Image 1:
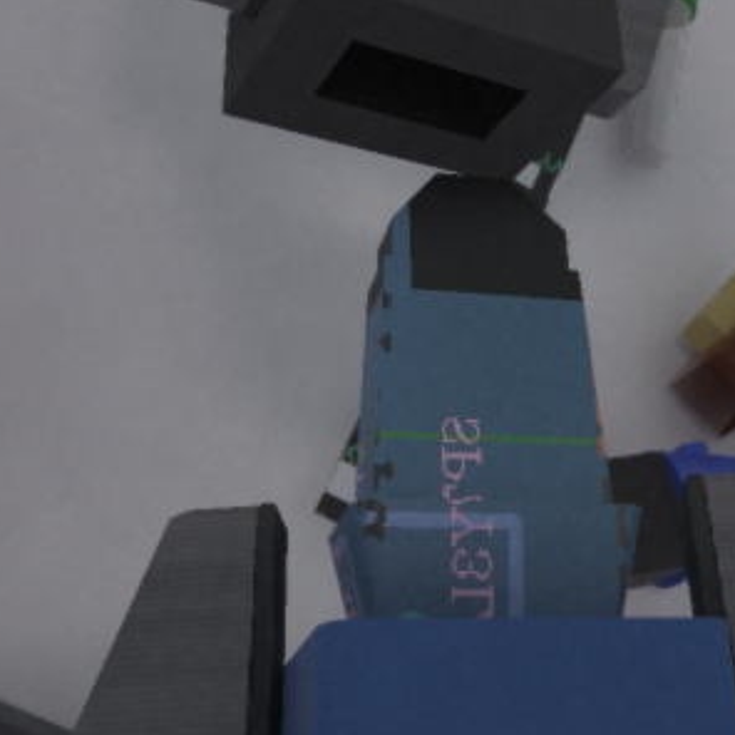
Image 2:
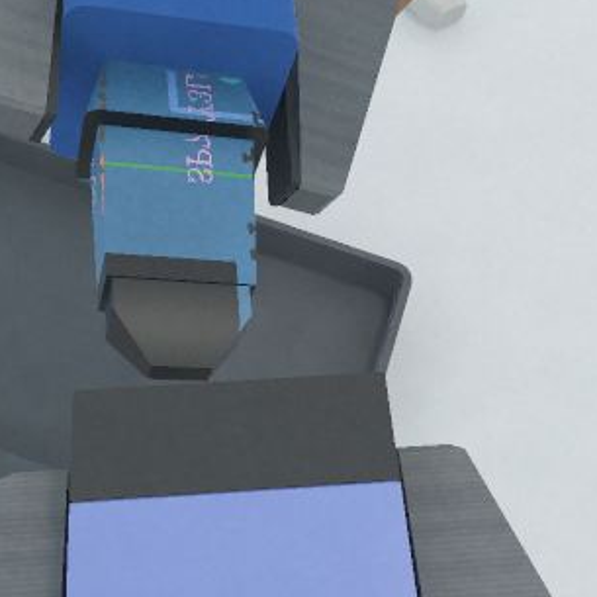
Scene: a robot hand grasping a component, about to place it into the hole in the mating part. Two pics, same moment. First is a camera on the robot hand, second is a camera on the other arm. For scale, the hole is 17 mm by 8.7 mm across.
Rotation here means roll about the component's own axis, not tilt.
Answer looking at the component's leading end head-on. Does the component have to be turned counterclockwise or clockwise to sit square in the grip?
clockwise

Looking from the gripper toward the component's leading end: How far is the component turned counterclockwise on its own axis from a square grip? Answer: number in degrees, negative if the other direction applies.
-16

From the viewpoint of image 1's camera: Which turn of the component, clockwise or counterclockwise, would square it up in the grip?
counterclockwise

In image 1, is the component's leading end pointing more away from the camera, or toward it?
away
